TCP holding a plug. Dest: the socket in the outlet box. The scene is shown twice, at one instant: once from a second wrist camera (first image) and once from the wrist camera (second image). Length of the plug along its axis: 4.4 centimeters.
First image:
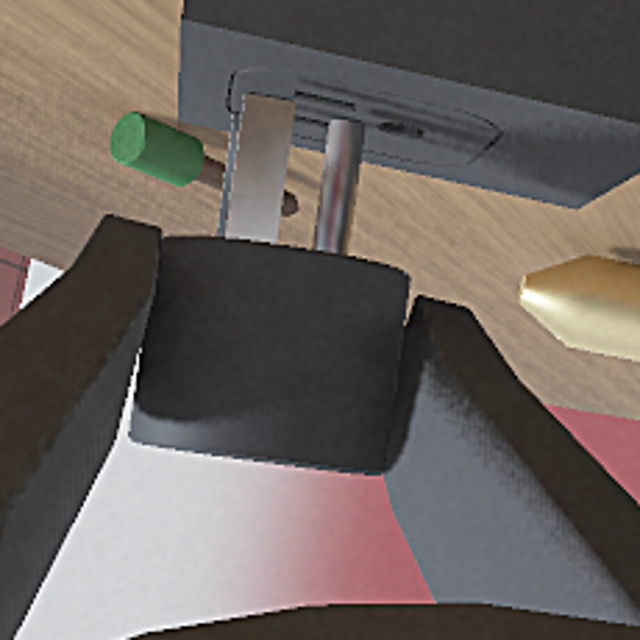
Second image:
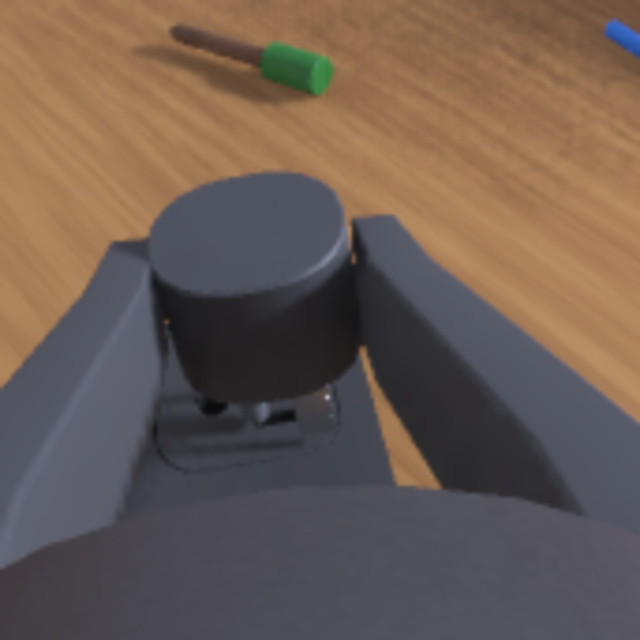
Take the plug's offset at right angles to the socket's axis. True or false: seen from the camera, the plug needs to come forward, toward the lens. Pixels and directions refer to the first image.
False
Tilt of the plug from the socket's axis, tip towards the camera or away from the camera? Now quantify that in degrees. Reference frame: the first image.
towards, 2 deg
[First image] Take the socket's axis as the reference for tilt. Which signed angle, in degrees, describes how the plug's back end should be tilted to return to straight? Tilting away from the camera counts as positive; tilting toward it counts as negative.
-2°
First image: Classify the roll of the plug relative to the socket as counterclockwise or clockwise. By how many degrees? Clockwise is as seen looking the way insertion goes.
clockwise, 4 deg
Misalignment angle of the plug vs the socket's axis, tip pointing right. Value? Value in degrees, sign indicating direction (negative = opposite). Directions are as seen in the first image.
-4
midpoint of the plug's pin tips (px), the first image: [303, 112]
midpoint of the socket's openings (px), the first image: [359, 121]
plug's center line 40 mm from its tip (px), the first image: [260, 425]
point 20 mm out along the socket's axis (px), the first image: [329, 268]
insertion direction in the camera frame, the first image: [0.20, -0.98, 0.06]
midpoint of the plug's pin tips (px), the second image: [287, 410]
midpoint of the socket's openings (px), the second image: [242, 397]
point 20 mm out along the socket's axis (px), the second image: [229, 323]
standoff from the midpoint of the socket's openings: 0.0024 m
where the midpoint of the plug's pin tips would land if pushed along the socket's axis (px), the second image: [288, 419]
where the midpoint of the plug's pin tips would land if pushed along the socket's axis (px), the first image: [307, 94]
